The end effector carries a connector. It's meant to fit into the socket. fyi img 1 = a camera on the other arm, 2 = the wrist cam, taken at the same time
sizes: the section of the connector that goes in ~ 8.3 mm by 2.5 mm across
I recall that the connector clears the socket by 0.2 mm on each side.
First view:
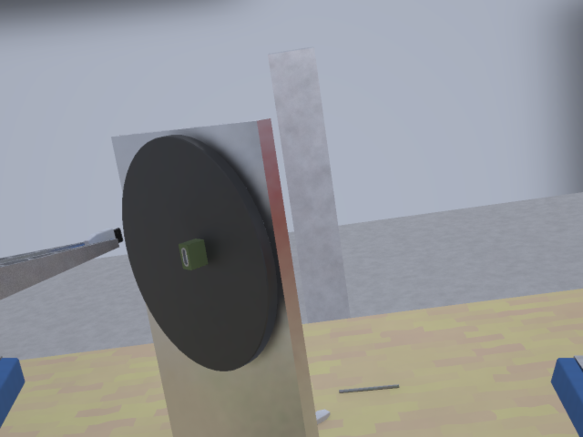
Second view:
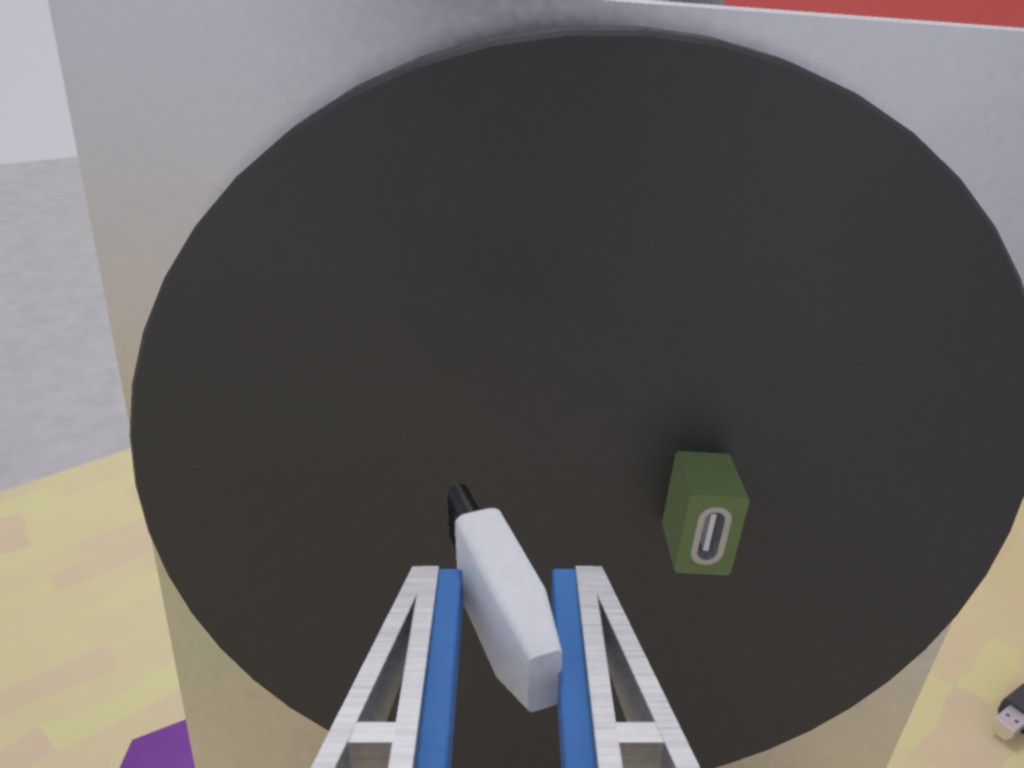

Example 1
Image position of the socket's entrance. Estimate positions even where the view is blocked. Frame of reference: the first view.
(185, 257)

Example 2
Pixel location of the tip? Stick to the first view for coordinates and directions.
(120, 234)

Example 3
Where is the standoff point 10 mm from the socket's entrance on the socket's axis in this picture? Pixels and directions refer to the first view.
(169, 262)

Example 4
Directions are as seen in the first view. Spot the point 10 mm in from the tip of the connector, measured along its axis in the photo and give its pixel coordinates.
(108, 239)

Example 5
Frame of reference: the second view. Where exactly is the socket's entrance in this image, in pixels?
(710, 536)

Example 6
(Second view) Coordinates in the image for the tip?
(457, 511)

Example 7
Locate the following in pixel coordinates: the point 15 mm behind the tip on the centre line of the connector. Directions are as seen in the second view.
(502, 599)

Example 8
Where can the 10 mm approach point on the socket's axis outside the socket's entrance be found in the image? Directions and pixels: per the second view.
(727, 585)

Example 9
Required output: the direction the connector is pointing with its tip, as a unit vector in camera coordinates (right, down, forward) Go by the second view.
[-0.36, -0.46, 0.81]

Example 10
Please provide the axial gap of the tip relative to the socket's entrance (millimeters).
16

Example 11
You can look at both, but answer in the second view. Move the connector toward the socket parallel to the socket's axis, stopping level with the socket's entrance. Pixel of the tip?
(465, 436)

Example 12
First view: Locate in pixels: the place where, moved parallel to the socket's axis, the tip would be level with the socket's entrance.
(145, 227)

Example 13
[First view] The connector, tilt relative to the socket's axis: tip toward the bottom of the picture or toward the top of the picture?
up

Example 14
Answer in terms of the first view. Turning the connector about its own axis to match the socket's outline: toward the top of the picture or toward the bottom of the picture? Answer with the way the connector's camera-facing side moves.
down

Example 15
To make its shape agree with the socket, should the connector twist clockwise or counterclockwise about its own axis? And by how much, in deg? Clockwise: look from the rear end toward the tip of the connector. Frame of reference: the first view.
4° clockwise

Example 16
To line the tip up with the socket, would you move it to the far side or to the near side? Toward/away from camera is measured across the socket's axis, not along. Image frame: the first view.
near side

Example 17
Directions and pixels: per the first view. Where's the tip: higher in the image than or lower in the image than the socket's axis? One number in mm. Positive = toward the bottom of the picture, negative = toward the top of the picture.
-23

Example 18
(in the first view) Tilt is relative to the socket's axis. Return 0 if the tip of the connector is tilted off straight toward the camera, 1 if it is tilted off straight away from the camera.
1

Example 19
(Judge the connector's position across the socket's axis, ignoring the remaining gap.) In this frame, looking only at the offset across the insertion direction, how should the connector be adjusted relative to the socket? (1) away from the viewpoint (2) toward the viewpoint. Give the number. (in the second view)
1

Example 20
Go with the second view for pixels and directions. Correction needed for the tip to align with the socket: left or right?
right

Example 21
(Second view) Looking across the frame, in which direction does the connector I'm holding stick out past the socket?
To the left.
